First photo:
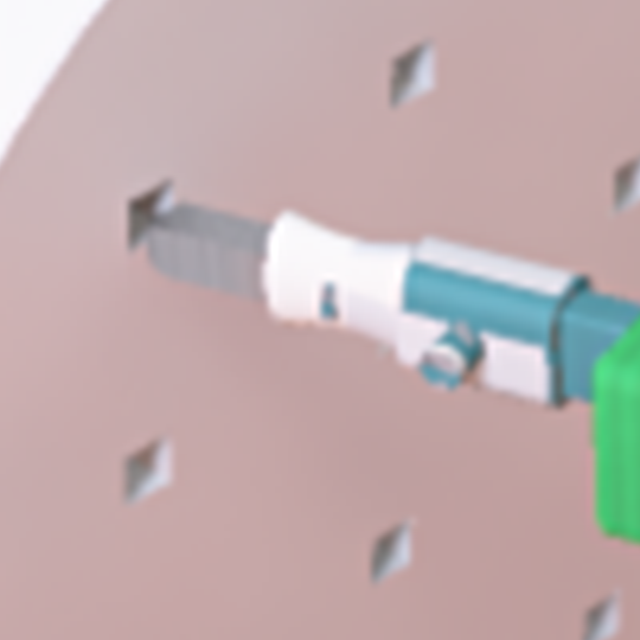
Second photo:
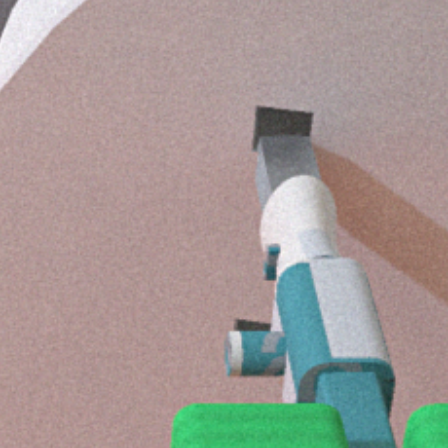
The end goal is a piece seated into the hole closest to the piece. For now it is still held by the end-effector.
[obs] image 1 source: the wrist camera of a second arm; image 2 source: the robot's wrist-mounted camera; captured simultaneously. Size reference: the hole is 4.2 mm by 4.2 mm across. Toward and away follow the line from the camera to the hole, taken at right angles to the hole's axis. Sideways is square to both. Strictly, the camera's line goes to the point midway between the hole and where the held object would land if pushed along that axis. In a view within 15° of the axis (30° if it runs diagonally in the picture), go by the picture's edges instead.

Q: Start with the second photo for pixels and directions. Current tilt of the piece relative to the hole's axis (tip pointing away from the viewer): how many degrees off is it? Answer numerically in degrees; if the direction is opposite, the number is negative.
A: +8
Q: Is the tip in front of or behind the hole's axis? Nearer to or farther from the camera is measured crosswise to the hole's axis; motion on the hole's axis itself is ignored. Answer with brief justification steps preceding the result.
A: The second photo: tip at x=280, y=150, hole at x=282, y=132
The first photo: tip at x=157, y=234, hole at x=150, y=215
Let g be the gap along the axis, d the offset away from the second photo's camera, and s the offset to the right in the second photo
s ≈ 0.2 mm
In the second photo it looks 1.3 mm out along the axis: 0.6 g + 0.8 d = 1.3
In the first photo it looks 0.9 mm across the axis (down is positive): 0.77 d - 0.63 s = 0.9
Solving: g = 0.4 mm, d = 1.3 mm
Answer: Behind
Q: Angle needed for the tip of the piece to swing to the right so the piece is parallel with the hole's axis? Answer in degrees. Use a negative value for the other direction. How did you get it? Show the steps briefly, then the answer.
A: Tip at x=280, y=150
30 mm back along its center line: x=340, y=400
If it were straight, that would be at x=219, y=431
The difference has a component of 111.1 px to the right
At about 15.91 px/mm, that's 111.1 / 15.91 = 7.0 mm
Its tail end leans asin(7.0 / 30) = 13° that way, so its tip points to the left
Answer: +13
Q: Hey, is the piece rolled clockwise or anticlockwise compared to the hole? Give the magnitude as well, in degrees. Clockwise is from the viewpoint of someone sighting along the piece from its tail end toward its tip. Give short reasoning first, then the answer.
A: Across its tip, its midline runs from x=263, y=150 to x=297, y=150
Matched to the hole, that would run from x=263, y=150 to x=297, y=150
So it's rolled about 0°
Answer: 0°
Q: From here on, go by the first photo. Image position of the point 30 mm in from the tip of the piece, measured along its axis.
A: x=557, y=338
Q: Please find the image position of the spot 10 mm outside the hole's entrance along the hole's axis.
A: x=256, y=279
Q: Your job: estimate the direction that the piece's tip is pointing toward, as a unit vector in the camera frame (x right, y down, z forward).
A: [-0.82, -0.13, 0.56]
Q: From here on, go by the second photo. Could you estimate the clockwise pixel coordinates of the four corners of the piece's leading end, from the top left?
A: x=264, y=135, x=298, y=135, x=295, y=164, x=261, y=165
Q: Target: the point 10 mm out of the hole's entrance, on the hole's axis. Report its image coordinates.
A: x=263, y=215
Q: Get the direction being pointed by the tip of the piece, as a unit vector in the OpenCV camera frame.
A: [-0.01, -0.64, 0.77]
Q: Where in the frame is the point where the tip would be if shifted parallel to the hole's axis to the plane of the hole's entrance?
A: x=281, y=145
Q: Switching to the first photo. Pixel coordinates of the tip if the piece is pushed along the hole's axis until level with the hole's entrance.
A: x=150, y=230
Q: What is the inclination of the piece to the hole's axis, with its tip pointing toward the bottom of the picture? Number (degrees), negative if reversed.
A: +14
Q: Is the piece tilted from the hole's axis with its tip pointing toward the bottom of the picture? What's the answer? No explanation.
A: Yes
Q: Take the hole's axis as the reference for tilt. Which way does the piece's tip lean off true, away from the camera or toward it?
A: Toward
